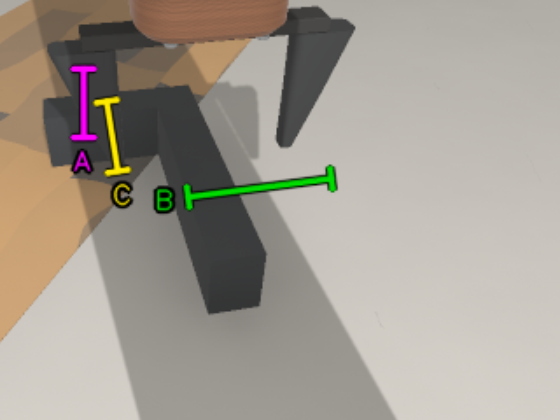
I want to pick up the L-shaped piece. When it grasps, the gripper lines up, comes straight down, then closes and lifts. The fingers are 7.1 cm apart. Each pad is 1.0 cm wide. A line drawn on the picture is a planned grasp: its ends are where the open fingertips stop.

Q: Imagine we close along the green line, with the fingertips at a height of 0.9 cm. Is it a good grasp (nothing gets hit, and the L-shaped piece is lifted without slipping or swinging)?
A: No.
